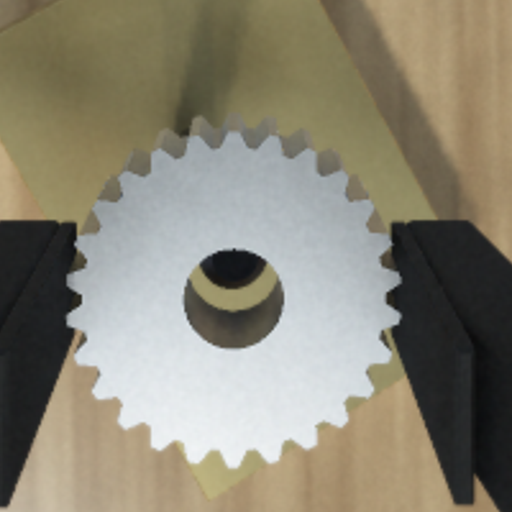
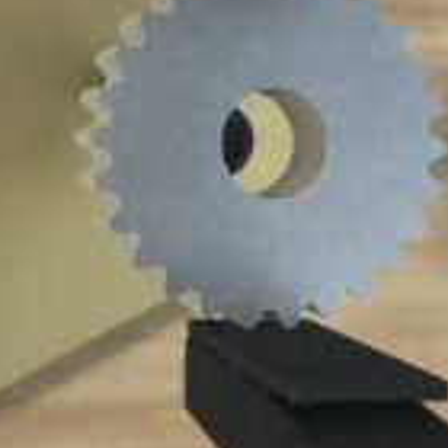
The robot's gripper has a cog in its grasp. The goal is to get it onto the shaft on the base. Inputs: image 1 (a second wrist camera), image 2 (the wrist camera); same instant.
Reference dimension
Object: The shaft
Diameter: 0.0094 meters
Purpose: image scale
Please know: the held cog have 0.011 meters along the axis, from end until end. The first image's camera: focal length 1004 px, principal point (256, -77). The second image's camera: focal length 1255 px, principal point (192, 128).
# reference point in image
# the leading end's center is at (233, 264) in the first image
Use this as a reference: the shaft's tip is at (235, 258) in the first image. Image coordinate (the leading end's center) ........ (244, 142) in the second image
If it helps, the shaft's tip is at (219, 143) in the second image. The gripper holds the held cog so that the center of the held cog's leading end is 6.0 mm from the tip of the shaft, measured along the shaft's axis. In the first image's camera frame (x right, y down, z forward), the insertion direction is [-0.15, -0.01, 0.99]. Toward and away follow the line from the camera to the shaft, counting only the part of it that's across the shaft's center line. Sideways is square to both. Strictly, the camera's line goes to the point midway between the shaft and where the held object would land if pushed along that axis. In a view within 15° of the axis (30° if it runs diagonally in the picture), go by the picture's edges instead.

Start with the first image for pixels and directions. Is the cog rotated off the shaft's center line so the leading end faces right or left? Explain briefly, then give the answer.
Leading end at (233, 264)
10 mm back along its center line: (233, 295)
If it were straight, that would be at (245, 294)
The difference has a component of 10.7 px left
At about 8.85 px/mm, that's 10.7 / 8.85 = 1.2 mm
Its rear end leans asin(1.2 / 10) = 7° that way, so its leading end points right
Final answer: right
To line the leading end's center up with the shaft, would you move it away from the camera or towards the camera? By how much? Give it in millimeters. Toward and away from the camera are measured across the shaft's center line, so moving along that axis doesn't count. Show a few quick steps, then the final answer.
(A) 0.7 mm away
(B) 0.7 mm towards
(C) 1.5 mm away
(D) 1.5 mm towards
The first image: leading end at (233, 264), shaft at (235, 258)
The second image: leading end at (244, 142), shaft at (219, 143)
Let g be the gap along the axis, d the offset away from the first image's camera, and s the offset to the right in the first image
s ≈ -0.5 mm
In the first image it looks 0.7 mm out along the axis: 0.35 g + 0.94 d = 0.7
In the second image it looks 2.4 mm out along the axis: 0.29 g - 0.65 d + 0.7 s = 2.4
Solving: g = 6.1 mm, d = -1.5 mm
Final answer: C
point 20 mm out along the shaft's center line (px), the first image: (258, 319)
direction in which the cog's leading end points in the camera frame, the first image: [-0.02, 0.00, 1.00]
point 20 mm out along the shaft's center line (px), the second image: (269, 171)
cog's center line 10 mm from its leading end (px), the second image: (271, 143)
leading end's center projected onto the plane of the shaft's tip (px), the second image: (230, 135)
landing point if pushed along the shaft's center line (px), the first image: (228, 249)
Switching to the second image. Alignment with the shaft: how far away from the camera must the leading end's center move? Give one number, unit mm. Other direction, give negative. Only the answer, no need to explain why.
-0.7
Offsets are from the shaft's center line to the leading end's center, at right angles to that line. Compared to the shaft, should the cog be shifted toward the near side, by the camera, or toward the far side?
Toward the near side, 0.7 mm.
